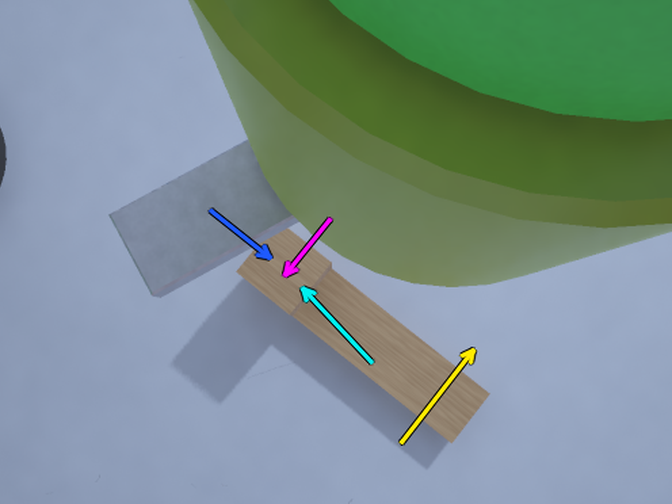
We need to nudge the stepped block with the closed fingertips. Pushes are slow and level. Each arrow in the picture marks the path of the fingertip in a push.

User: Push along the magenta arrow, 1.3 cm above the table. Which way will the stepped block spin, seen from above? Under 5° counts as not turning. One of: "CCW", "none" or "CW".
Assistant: CCW

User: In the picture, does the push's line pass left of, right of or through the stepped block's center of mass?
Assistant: Left of it

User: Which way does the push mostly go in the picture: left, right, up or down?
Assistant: down
